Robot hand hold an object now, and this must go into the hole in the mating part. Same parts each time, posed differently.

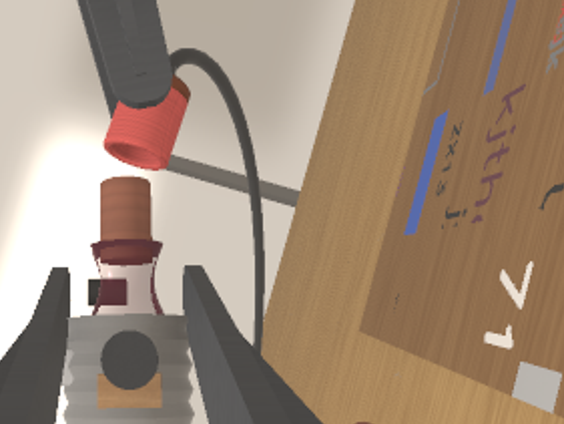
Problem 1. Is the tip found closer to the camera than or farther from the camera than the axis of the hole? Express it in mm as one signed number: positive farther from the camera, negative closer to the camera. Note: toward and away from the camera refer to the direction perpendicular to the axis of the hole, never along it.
-5
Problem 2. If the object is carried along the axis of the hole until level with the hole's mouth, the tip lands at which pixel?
x=136, y=150
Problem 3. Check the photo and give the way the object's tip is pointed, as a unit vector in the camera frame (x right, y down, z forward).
[-0.01, -0.96, 0.27]

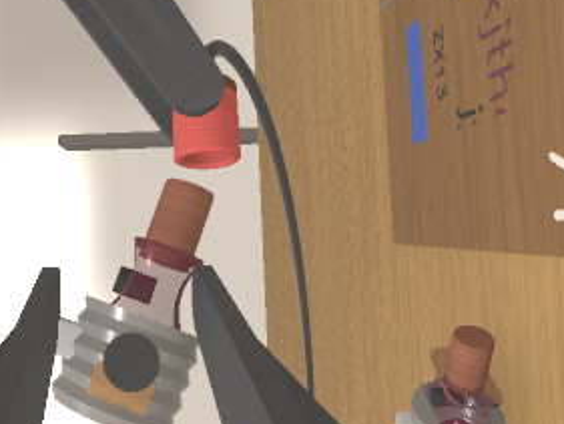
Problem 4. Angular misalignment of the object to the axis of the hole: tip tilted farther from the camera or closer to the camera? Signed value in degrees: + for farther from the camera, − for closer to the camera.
-1.2
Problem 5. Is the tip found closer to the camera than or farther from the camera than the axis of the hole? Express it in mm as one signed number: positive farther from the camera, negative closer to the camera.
-13
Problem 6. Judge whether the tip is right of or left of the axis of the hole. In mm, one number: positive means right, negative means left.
-5
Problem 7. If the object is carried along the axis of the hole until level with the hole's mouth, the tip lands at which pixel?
x=188, y=147
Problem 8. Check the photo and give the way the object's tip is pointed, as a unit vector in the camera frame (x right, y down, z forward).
[0.35, -0.92, 0.19]

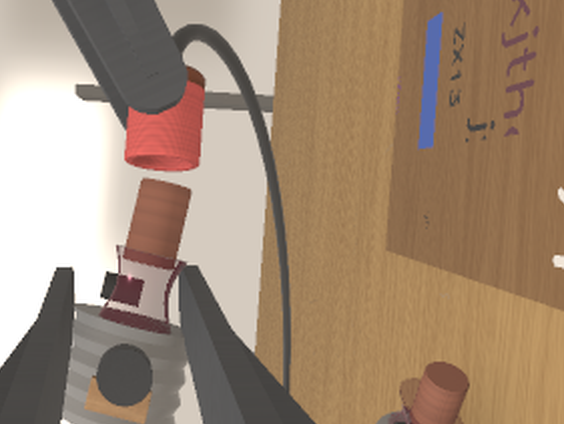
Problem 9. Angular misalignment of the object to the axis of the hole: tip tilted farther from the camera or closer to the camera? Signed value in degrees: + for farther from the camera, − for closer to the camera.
-5.8
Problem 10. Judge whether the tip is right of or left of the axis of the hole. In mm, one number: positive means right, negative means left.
2
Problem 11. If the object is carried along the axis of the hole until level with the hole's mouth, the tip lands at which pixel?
x=168, y=169
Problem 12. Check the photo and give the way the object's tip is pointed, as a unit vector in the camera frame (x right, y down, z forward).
[0.24, -0.97, 0.09]

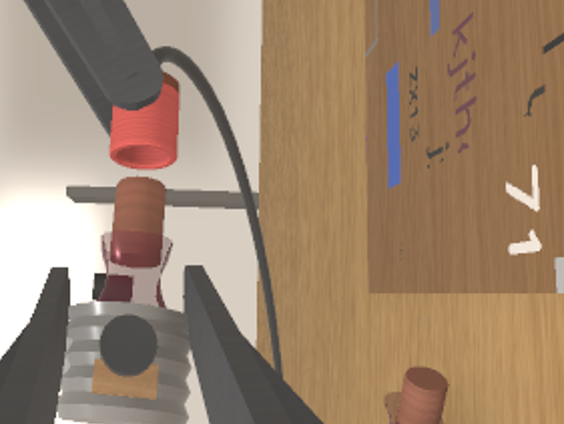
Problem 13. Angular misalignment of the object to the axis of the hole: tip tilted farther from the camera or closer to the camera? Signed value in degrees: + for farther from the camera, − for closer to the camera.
1.9
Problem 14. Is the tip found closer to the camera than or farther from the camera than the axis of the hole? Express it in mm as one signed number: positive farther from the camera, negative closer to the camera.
-2
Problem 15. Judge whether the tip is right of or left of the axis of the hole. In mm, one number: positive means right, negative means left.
0
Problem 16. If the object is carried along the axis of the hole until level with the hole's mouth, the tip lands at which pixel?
x=143, y=155
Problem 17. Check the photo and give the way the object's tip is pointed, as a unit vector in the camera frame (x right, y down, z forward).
[0.09, -0.92, 0.39]

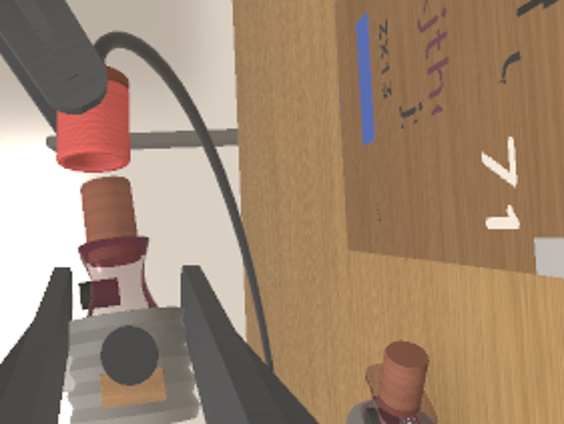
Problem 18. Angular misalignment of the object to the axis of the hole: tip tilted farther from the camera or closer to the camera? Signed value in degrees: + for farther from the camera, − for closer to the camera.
2.0
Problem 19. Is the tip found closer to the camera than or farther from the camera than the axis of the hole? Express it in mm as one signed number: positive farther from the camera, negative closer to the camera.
8
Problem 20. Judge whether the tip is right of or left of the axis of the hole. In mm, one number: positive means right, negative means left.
3
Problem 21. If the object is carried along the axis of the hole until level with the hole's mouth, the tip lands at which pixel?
x=105, y=171
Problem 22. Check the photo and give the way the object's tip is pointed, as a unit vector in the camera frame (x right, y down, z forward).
[-0.13, -0.95, 0.30]

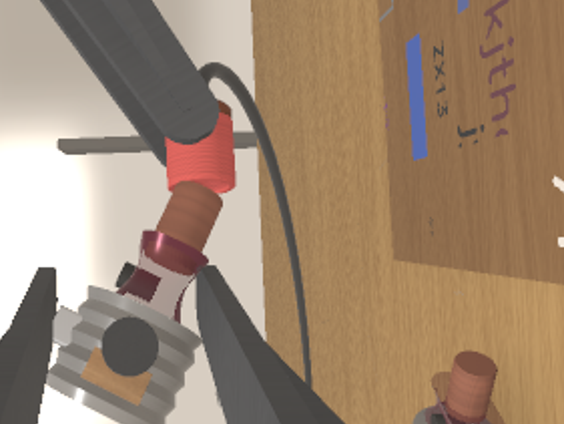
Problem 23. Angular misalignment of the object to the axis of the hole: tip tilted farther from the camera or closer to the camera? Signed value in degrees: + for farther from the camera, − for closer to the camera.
6.2
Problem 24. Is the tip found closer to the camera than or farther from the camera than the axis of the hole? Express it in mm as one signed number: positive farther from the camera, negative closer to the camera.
-7
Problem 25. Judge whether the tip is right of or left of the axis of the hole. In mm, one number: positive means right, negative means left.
0
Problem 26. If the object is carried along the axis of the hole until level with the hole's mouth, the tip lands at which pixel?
x=199, y=182
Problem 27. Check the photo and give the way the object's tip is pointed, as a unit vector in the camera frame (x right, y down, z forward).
[0.43, -0.86, 0.29]

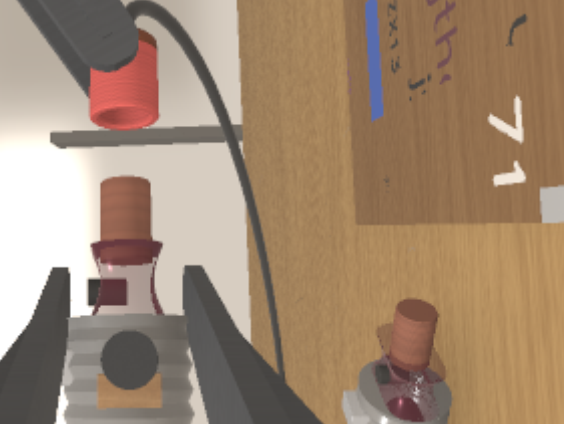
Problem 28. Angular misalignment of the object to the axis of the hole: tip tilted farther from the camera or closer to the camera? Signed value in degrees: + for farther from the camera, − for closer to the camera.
0.0
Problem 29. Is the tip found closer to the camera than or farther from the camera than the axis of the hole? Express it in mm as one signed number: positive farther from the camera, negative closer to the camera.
0
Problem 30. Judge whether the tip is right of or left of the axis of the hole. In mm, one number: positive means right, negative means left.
0
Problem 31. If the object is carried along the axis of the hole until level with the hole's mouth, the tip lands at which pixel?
x=124, y=118
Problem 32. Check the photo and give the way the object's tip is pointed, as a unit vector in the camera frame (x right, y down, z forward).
[-0.01, -0.96, 0.27]

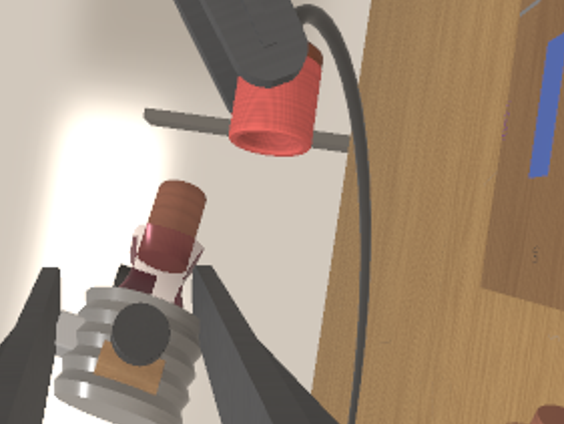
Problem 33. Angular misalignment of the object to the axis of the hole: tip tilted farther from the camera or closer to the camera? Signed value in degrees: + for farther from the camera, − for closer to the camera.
14.0
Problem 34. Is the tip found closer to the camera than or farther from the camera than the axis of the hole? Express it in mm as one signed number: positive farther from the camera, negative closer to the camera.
28
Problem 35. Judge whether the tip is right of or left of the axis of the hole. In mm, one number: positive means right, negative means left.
-19
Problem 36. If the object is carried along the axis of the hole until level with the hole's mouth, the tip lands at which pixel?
x=188, y=163
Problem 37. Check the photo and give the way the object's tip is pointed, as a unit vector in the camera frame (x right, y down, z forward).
[0.31, -0.85, 0.44]
